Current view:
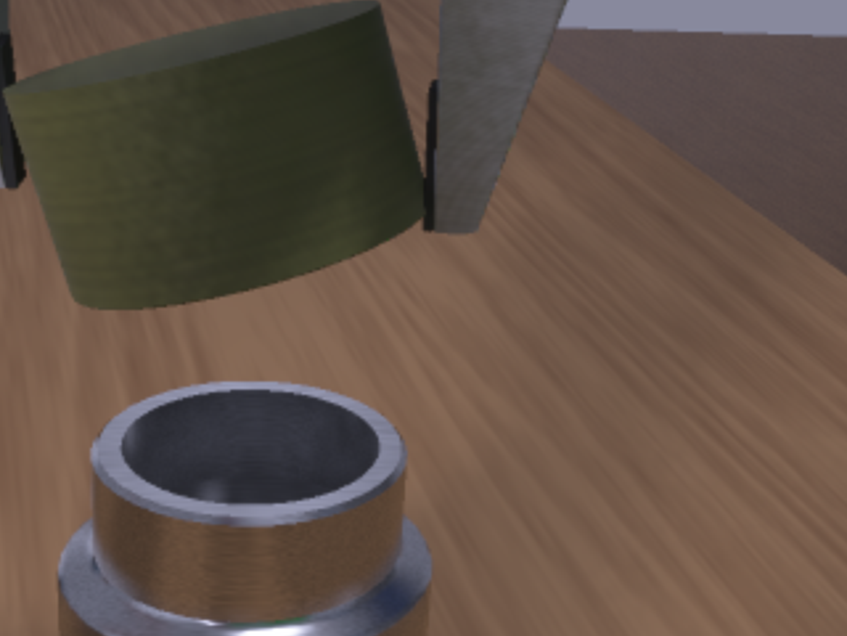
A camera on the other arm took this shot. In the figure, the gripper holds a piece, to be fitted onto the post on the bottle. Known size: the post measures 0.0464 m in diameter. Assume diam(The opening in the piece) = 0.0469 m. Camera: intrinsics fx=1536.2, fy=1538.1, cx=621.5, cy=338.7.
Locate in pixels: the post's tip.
(253,443)
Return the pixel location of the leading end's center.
(254,246)
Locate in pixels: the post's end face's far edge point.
(254,381)
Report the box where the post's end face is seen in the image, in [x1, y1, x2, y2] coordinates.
[97, 381, 400, 516]
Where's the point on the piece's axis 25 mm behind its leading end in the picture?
(203,73)
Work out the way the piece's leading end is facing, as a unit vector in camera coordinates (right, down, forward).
[0.20, 0.93, 0.32]
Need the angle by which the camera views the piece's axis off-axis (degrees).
78.0 degrees
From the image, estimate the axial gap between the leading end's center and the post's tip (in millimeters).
32.1 mm
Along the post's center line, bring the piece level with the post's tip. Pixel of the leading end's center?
(250,447)
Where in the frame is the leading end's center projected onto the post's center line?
(257,242)
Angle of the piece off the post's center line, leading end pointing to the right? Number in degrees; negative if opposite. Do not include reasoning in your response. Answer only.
16.8
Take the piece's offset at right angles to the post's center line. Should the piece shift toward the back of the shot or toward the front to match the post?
Toward the back
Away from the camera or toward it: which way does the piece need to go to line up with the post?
away
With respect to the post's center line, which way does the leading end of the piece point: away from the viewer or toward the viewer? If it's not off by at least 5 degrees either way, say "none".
toward
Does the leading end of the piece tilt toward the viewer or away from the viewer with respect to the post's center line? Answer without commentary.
toward
